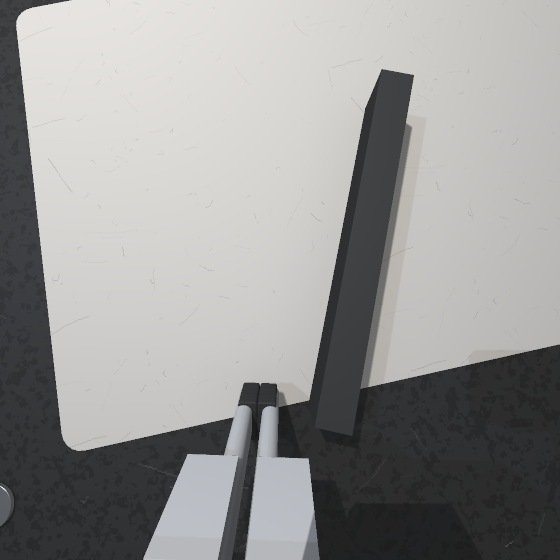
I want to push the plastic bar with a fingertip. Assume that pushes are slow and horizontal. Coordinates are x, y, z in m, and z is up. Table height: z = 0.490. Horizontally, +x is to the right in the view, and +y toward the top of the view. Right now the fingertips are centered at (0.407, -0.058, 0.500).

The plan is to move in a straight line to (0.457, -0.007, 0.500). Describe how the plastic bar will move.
It slides, and turns counterclockwise by about 15° (seen from above).

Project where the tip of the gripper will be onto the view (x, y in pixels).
(348, 305)
